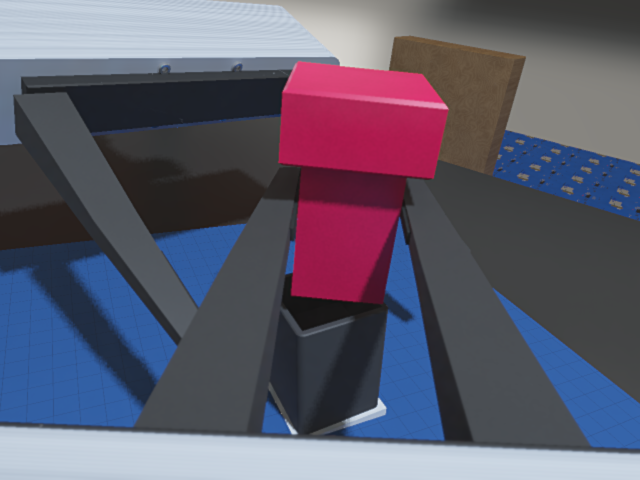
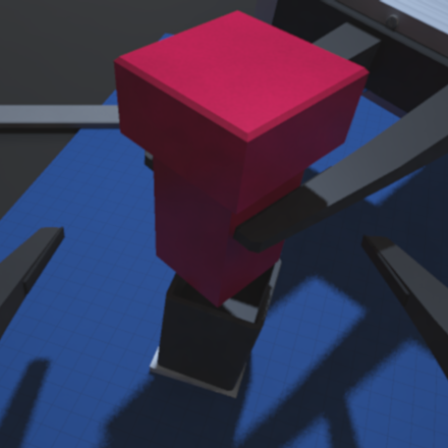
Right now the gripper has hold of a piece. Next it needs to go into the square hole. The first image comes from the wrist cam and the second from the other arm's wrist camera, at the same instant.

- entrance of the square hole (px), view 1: (323, 293)
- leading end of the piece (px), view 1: (337, 275)
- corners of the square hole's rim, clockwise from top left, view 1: (268, 281), (341, 262), (382, 306), (302, 331)
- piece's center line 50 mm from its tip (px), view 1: (355, 133)
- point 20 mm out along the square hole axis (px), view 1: (324, 244)
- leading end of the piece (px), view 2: (217, 258)
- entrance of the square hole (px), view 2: (226, 276)
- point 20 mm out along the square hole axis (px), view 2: (238, 237)
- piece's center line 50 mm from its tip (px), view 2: (234, 123)
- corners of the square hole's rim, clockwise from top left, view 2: (199, 235), (276, 260), (257, 324), (172, 294)
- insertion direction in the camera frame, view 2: [-0.11, 0.57, 0.81]
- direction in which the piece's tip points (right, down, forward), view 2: [-0.03, 0.60, 0.80]
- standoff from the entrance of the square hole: 6.9 mm
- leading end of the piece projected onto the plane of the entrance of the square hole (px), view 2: (213, 271)
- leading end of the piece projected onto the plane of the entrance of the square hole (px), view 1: (336, 291)

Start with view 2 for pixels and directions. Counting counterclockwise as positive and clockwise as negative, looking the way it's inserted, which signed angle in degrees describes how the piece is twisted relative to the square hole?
-28°

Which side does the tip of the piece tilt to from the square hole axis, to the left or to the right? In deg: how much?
right, 5°

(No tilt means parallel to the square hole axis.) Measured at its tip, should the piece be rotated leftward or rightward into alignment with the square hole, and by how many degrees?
Leftward, 5°

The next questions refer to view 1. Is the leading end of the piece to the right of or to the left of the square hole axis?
right
